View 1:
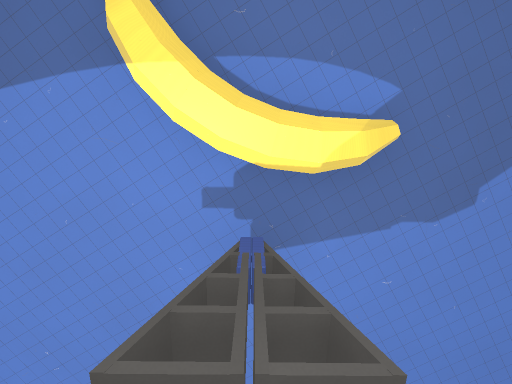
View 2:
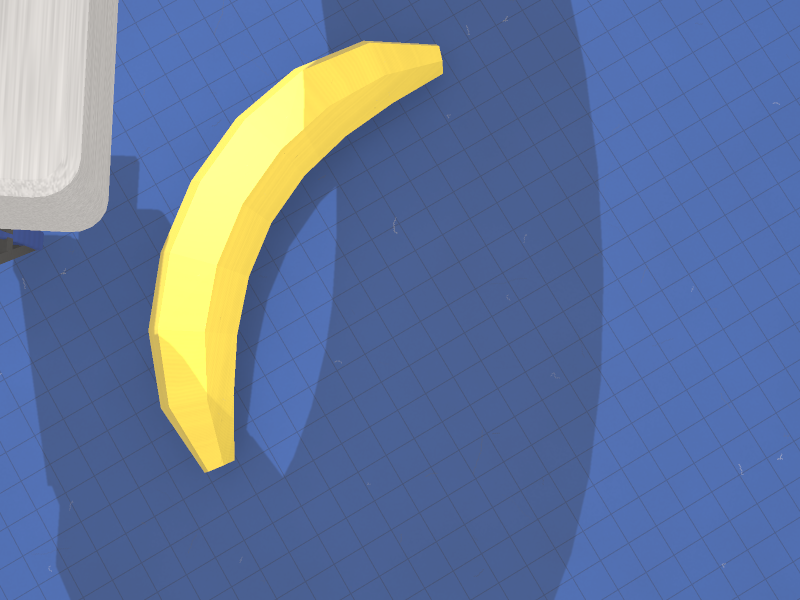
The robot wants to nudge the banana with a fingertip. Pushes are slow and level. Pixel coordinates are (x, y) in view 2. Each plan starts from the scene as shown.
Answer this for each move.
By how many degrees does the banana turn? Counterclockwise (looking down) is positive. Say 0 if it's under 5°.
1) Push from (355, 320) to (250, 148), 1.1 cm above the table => 14
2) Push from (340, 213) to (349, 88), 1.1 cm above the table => 15
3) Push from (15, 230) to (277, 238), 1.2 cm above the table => 24
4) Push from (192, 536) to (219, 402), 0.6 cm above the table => 0
